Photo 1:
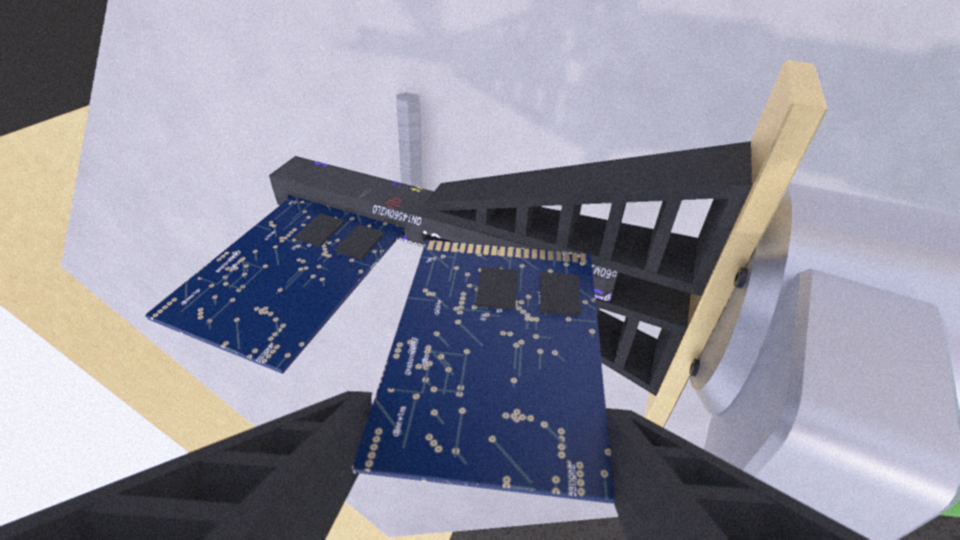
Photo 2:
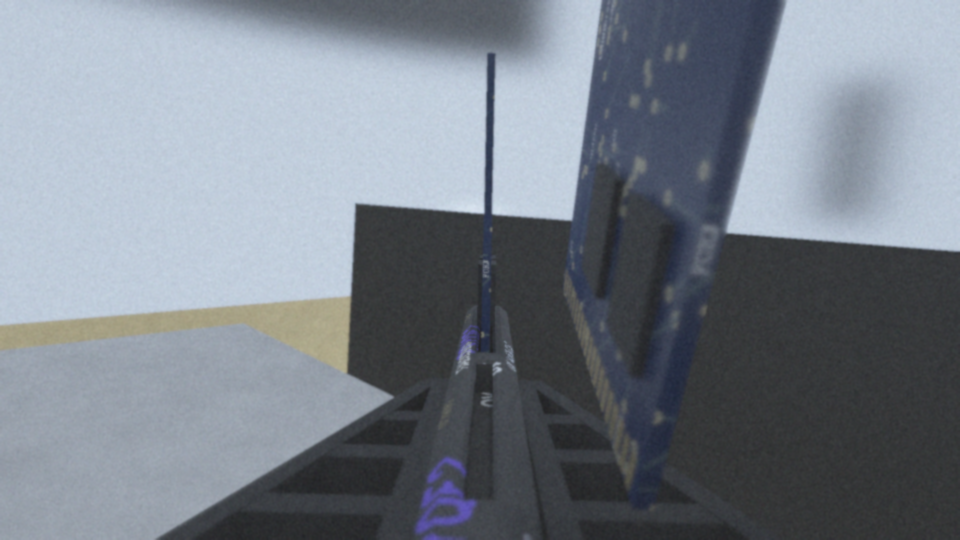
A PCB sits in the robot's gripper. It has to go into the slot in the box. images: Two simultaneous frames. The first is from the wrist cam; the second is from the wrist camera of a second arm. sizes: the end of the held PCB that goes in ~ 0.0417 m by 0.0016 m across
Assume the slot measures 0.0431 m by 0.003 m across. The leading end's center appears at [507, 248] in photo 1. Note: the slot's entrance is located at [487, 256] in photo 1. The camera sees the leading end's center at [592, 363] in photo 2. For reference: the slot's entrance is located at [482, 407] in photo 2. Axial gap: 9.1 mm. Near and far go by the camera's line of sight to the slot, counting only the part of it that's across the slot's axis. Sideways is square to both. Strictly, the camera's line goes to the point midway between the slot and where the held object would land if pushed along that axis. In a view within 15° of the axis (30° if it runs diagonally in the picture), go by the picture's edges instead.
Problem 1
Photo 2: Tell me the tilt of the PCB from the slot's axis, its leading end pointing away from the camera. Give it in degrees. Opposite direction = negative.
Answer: 15.7
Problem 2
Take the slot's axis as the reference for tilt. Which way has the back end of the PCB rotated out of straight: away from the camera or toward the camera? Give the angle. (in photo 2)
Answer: Toward the camera, 15.7°
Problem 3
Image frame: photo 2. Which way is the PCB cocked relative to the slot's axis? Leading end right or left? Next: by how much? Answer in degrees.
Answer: 4.1 degrees left
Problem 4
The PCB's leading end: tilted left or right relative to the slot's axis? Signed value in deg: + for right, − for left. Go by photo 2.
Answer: -4.1
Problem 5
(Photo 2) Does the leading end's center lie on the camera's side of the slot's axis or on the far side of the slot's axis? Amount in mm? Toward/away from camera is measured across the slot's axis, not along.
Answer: 7 mm to the camera's side
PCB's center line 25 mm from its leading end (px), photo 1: [499, 319]
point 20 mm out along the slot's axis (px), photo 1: [459, 303]
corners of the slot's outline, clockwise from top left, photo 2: [476, 360], [492, 361], [494, 496], [462, 495]
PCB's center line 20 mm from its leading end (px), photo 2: [620, 198]
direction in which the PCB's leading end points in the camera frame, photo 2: [-0.06, 0.92, 0.38]
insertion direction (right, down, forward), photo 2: [-0.02, 0.99, 0.11]
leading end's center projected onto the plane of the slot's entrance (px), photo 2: [589, 437]
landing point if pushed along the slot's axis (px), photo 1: [518, 228]
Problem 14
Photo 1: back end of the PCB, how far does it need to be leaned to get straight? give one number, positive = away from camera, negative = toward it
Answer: +8.2°
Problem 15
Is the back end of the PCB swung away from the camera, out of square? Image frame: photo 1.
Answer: No
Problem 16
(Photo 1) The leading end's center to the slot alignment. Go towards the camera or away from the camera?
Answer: away
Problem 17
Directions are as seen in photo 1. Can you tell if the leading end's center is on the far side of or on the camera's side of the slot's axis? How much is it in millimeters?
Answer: 15 mm to the camera's side
